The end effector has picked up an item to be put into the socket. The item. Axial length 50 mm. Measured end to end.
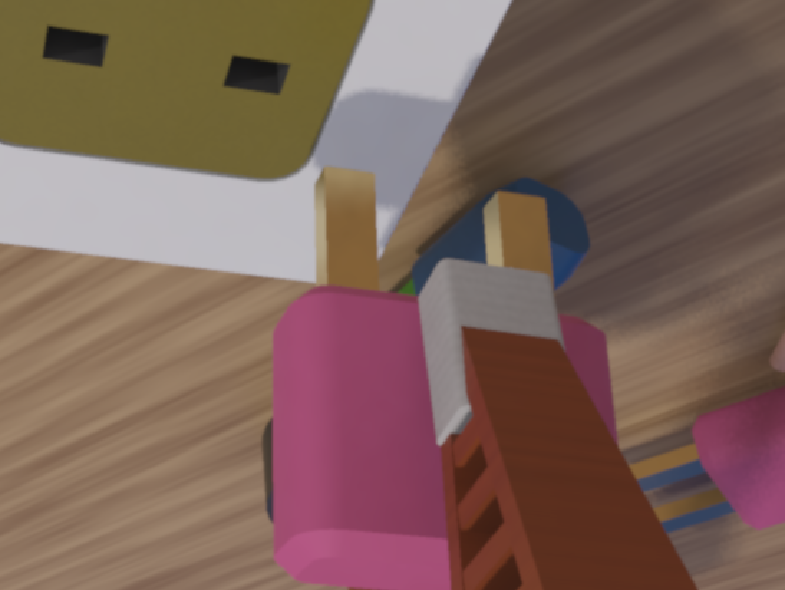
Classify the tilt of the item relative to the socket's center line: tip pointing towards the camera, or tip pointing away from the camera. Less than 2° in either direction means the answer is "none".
Towards
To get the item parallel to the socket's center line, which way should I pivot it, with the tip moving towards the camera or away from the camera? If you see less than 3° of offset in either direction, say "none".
Away
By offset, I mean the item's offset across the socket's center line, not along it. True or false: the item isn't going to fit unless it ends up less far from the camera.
True
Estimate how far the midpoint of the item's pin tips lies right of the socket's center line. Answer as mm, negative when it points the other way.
29.7
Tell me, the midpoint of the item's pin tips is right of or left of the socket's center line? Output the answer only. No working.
Right
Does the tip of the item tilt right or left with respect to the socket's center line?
Right
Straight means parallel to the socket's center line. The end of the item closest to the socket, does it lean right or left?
It leans right.
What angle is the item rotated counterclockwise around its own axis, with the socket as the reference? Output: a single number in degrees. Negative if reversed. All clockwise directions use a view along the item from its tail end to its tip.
0.0
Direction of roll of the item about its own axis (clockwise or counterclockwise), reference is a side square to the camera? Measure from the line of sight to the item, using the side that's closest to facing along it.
Clockwise
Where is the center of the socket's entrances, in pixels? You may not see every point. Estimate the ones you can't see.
(167,61)
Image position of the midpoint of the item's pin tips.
(430,187)
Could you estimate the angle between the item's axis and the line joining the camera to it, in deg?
57.5°
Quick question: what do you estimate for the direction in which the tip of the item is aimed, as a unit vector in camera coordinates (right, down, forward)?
[0.02, -0.92, 0.38]
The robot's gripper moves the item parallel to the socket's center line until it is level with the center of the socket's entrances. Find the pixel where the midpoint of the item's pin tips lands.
(419,129)
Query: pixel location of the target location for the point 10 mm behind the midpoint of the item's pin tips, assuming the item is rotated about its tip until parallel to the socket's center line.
(441,249)
